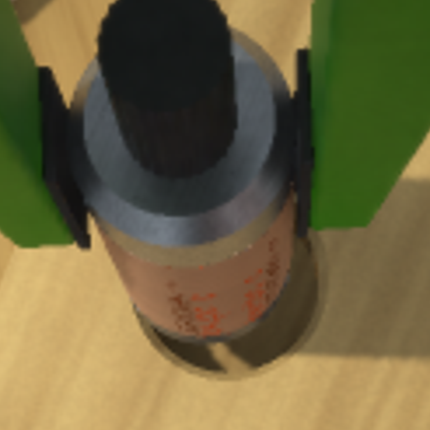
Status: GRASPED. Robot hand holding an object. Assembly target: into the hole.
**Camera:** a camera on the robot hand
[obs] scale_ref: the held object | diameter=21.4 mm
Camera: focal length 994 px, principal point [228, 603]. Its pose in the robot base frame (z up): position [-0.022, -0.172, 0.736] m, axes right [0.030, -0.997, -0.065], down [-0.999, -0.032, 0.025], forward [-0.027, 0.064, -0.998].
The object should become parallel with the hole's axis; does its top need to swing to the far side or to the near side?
near side
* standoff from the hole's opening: 0.5 mm

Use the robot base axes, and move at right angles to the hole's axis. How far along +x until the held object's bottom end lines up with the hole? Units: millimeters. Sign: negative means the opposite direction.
-1.8
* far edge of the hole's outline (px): [207, 192]

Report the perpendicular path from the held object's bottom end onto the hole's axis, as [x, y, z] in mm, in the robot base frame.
[-1.8, -2.9, 0.0]

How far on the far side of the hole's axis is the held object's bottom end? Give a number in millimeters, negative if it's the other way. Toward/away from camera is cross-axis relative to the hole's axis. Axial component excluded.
2.5

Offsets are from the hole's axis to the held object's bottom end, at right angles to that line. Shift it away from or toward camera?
Toward
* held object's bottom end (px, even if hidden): [206, 264]

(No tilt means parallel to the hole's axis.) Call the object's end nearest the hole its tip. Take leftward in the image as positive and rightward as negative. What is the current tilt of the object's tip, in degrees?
1.5°

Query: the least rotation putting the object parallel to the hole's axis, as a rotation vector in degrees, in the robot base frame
[-1, -2, 0]
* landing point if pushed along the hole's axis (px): [207, 266]
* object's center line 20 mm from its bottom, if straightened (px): [190, 206]

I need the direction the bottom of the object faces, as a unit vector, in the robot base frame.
[-0.03, 0.02, -1.00]
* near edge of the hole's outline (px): [250, 368]
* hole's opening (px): [229, 280]
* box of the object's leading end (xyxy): [139, 197, 274, 332]

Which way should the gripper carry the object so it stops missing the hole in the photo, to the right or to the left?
It should carry it to the right.

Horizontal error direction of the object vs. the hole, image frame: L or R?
L
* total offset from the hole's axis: 3.4 mm
